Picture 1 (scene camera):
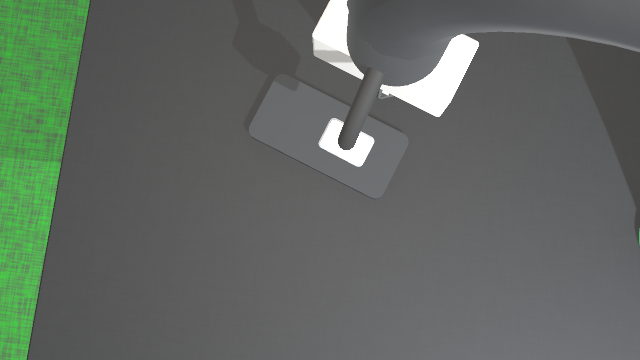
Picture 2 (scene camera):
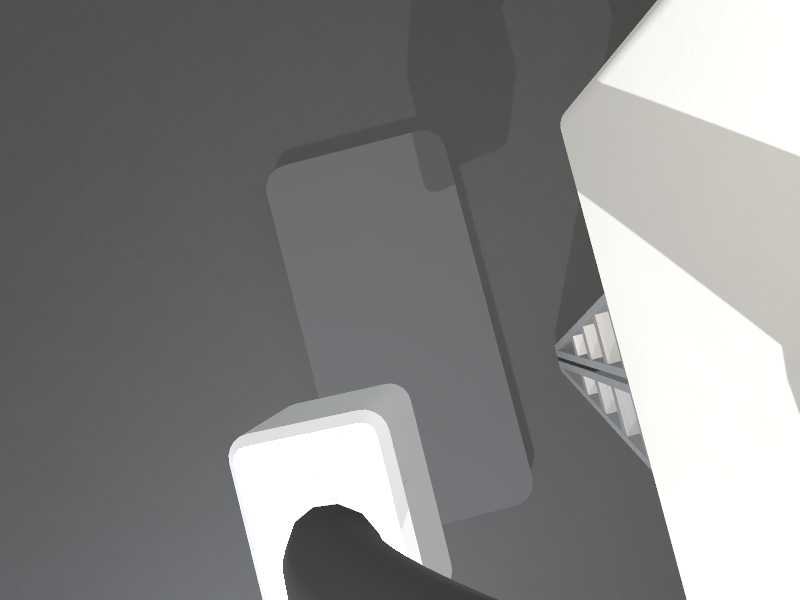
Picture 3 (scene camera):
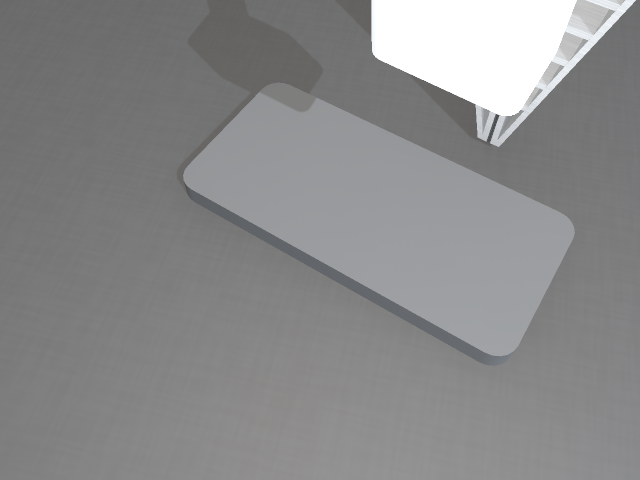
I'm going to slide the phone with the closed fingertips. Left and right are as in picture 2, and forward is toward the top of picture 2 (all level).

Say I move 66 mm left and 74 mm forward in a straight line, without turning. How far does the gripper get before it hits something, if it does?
About 44 mm
